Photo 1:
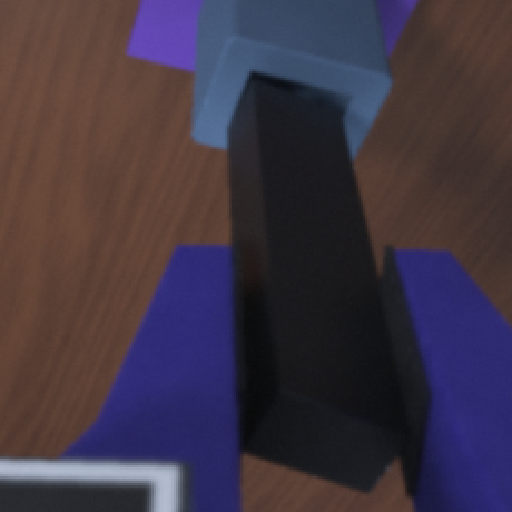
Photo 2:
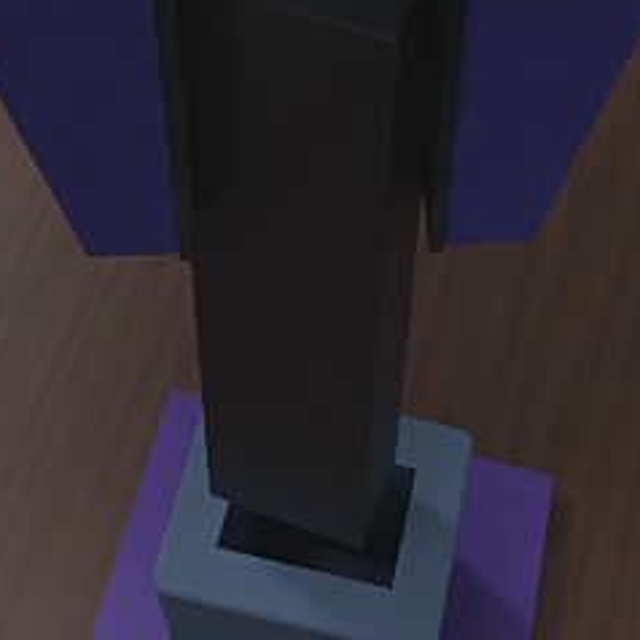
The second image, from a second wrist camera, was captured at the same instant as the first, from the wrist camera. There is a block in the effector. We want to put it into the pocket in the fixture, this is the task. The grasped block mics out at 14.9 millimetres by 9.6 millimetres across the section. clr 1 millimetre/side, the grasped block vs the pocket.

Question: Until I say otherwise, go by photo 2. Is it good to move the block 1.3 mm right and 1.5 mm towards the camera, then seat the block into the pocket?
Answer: Not yet. Swing the block's tail end 9° towards the camera, pivoting on its leading end. Turn it 7° counterclockwise, as seen from its tail end. Then make that move, and guide it straight in.

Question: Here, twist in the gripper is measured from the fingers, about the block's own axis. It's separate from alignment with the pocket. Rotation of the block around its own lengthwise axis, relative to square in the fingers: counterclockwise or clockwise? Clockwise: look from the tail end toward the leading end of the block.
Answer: Clockwise

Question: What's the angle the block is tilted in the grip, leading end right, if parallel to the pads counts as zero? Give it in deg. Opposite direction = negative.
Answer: -1
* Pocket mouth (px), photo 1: (289, 111)
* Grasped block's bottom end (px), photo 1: (283, 120)
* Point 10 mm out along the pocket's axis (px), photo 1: (292, 151)
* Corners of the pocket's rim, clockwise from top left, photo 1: (250, 70), (353, 96), (327, 150), (228, 126)
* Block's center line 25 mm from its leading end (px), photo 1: (295, 212)
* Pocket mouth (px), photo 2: (318, 507)
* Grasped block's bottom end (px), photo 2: (304, 476)
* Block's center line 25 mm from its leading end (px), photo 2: (305, 327)
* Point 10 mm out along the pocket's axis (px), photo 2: (318, 470)
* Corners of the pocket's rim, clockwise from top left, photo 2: (248, 430), (416, 468), (391, 589), (215, 547)
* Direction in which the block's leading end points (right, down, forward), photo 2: [-0.04, 0.72, 0.70]
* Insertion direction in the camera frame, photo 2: [-0.03, 0.60, 0.80]
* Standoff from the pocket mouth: 4.2 mm
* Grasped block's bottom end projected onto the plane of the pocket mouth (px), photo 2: (304, 492)
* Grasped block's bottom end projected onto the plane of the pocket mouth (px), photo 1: (282, 103)

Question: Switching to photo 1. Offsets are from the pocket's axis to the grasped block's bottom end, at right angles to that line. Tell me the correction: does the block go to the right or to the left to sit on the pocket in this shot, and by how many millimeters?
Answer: To the right, 1.1 millimeters

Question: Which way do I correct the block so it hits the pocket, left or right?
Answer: right
